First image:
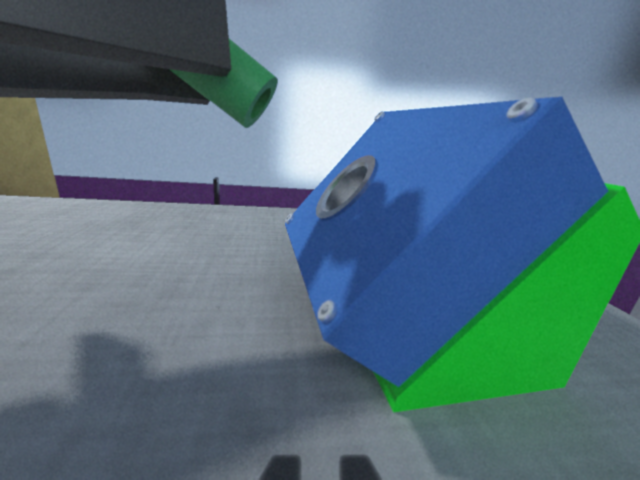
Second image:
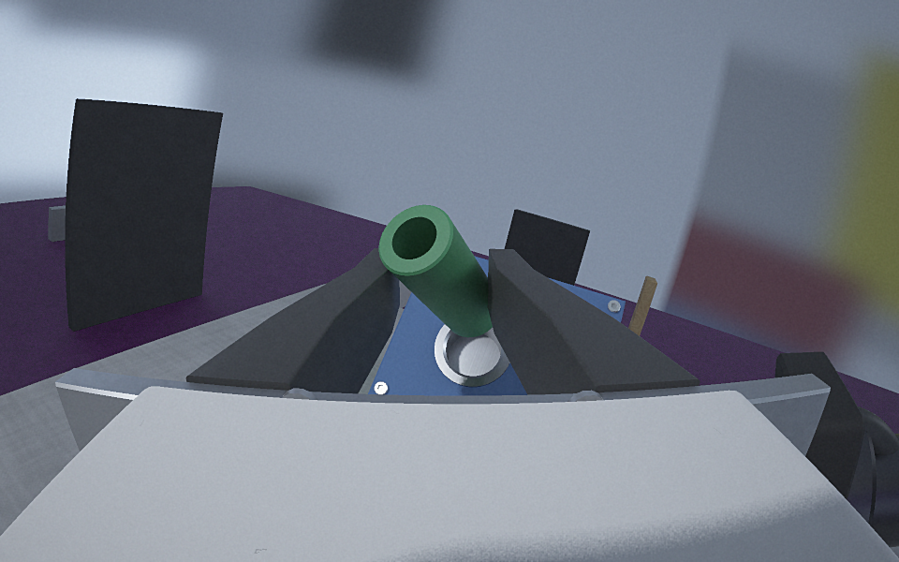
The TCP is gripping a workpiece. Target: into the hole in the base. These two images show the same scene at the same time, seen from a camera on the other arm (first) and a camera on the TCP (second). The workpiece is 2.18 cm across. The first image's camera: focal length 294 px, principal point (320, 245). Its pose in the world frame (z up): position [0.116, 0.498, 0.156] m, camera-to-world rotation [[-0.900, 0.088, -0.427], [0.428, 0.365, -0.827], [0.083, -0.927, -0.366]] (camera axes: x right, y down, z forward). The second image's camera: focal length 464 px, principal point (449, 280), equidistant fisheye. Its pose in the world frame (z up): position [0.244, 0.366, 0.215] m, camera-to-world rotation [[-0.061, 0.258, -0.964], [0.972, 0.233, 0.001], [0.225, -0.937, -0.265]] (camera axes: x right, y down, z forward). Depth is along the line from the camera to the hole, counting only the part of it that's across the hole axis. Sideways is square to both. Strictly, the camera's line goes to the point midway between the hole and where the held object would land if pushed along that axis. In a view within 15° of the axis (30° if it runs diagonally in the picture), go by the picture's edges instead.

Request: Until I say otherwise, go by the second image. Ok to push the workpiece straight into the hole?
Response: No. Swing the workpiece's tail end 15° right, pivoting on its tip. Then push it straight in.
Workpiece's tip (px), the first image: (261, 103)
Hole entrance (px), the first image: (343, 186)
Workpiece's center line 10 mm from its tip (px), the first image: (238, 86)
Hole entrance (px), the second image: (473, 348)
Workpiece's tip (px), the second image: (472, 308)
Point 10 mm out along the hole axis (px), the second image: (472, 341)
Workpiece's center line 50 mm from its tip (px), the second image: (418, 242)
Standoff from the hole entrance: 47.3 mm
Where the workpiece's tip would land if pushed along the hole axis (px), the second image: (475, 347)
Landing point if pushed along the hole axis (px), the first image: (345, 185)
